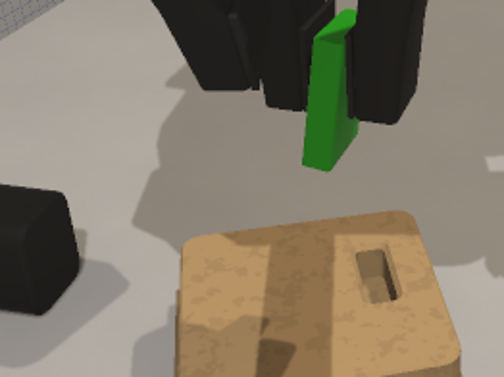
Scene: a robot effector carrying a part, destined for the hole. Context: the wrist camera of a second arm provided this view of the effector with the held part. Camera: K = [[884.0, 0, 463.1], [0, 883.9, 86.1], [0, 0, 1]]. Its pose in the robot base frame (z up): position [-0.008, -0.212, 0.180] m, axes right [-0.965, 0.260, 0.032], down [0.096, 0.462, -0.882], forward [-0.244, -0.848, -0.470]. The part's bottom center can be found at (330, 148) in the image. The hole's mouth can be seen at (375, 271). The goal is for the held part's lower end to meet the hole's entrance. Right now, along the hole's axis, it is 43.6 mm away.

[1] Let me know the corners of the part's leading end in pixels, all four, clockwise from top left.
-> (332, 125), (359, 132), (329, 173), (300, 165)
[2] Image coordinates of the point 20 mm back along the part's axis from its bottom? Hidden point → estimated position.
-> (339, 71)
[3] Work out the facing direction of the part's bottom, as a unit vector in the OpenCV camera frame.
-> [-0.16, 0.89, 0.43]
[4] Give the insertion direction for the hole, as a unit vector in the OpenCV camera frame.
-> [-0.03, 0.88, 0.47]
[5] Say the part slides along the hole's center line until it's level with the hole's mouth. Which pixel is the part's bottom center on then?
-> (337, 292)
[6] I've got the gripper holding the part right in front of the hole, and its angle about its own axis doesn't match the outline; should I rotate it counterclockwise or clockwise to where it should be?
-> Rotate it 28° counterclockwise.
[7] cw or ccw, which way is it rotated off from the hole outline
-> cw
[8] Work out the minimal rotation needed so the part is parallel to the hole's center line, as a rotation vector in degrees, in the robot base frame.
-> [0, 8, 0]
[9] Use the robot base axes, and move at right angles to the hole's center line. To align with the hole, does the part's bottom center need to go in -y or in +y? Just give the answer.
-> -y
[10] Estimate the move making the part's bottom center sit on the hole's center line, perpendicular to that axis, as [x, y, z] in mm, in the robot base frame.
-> [-10.9, -6.0, 0.0]
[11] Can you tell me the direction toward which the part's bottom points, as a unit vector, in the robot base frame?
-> [0.13, 0.00, -0.99]
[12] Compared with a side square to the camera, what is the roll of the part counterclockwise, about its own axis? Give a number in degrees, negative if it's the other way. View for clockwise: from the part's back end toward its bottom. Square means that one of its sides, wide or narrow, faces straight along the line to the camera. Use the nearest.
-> -17
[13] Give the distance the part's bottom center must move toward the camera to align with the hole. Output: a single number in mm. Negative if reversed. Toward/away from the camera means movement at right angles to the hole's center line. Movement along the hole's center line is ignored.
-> -7.4
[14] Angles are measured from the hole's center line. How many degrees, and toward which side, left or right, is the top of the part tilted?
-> 8 degrees, right
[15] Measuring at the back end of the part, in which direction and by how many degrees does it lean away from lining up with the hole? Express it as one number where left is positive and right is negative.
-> -8°
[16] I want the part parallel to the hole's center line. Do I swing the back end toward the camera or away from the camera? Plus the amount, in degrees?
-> 1 degree toward
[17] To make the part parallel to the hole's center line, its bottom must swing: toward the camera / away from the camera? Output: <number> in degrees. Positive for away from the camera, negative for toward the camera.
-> 1
